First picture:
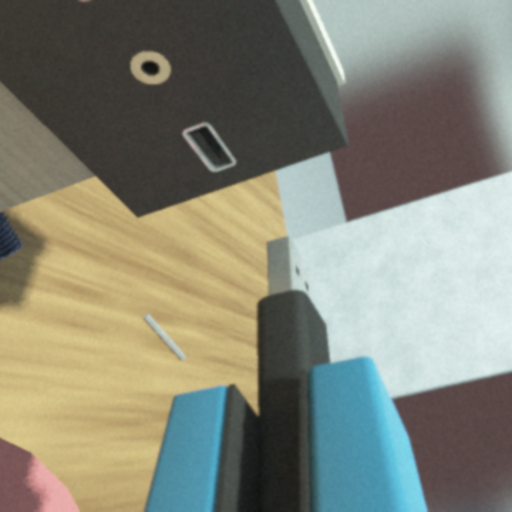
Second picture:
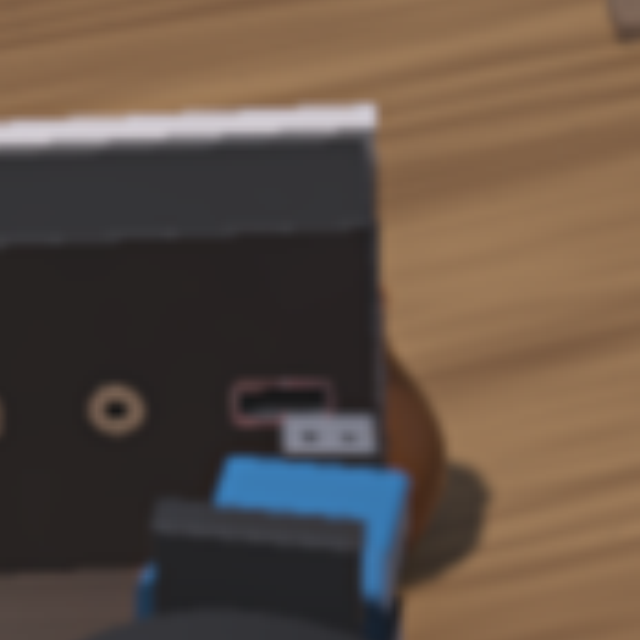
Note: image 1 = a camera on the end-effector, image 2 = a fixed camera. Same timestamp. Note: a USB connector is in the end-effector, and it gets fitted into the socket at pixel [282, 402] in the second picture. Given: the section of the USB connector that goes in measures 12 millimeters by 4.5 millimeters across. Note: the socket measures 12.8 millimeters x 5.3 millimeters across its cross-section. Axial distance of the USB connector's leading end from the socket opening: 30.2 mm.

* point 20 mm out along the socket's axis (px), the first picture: x=205, y=217
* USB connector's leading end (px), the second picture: x=327, y=429
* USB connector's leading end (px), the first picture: x=288, y=255
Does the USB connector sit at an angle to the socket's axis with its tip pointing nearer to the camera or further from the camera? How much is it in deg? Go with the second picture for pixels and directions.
0°
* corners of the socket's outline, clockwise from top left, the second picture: x=236, y=388, x=326, y=384, x=328, y=415, x=238, y=419
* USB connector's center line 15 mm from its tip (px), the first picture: x=293, y=328
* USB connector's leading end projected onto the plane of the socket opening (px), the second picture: x=323, y=311
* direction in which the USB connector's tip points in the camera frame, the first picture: [-0.06, -0.71, 0.71]
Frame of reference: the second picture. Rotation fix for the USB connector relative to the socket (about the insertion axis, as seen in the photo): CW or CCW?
CCW
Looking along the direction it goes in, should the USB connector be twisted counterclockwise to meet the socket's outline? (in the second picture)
Yes.
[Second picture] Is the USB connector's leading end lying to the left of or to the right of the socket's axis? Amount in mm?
6.1 mm right
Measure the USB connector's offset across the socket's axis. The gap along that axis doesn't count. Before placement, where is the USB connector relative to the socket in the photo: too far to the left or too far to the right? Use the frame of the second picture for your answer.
It's too far to the right.
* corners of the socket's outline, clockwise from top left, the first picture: x=184, y=132, x=206, y=124, x=233, y=162, x=213, y=169
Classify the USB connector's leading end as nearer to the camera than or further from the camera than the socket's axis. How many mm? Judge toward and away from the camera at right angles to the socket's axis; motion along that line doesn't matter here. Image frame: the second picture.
14.8 mm nearer
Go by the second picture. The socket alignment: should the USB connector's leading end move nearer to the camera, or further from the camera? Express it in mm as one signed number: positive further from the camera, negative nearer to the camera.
14.8
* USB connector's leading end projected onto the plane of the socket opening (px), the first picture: x=281, y=145
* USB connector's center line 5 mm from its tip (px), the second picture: x=328, y=449
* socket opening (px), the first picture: x=210, y=148
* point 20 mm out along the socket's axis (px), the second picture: x=284, y=479
